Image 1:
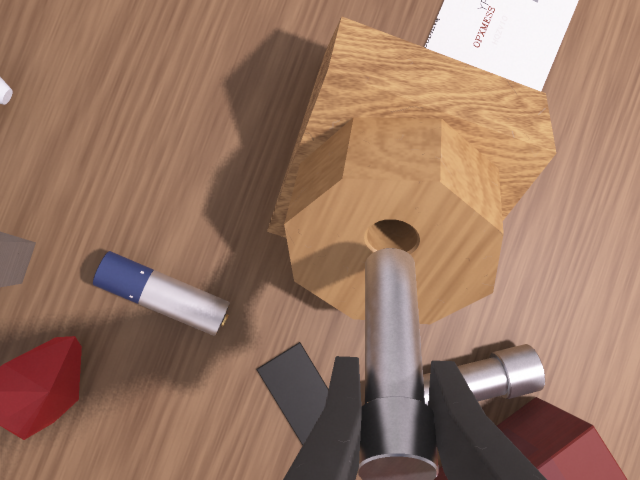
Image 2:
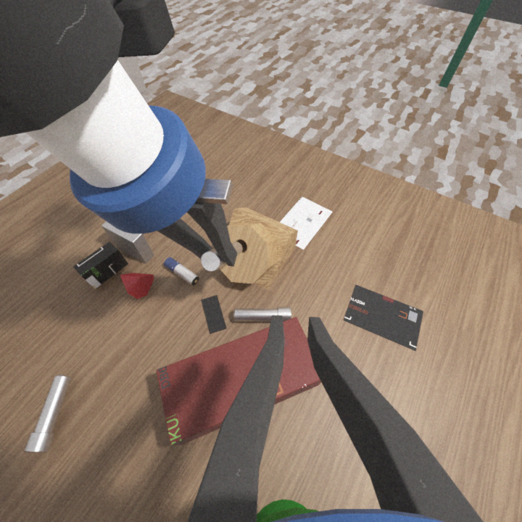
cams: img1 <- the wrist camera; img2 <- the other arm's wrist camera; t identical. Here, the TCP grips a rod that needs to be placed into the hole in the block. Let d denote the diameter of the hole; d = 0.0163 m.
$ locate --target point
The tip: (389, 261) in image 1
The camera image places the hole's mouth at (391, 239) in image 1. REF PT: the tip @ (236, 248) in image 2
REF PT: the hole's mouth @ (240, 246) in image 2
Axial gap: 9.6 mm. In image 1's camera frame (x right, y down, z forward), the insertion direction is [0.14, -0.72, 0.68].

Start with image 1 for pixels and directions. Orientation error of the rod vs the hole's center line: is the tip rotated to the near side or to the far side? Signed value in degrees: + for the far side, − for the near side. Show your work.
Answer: Tip at (389, 261)
50 mm back along its center line: (395, 407)
If it were straight, that would be at (376, 405)
The difference has a component of 0.0 px to the near side
At about 1.95 px/mm, that's 0.0 / 1.95 = 0.0 mm
Its back end leans asin(0.0 / 50) = 0° that way
Final answer: 0
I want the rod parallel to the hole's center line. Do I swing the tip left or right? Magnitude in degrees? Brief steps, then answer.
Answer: Tip at (389, 261)
50 mm back along its center line: (395, 407)
If it were straight, that would be at (376, 405)
The difference has a component of 18.9 px right
At about 3.93 px/mm, that's 18.9 / 3.93 = 4.8 mm
Its back end leans asin(4.8 / 50) = 6° that way, so its tip points left
Final answer: right, 6°
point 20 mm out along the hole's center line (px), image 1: (387, 287)
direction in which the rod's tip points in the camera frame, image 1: [0.05, -0.72, 0.69]
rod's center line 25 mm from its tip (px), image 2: (228, 252)
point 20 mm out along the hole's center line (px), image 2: (232, 249)
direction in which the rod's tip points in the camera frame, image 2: [0.29, -0.23, 0.93]
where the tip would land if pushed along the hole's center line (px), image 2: (240, 246)
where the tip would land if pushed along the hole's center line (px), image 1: (391, 239)
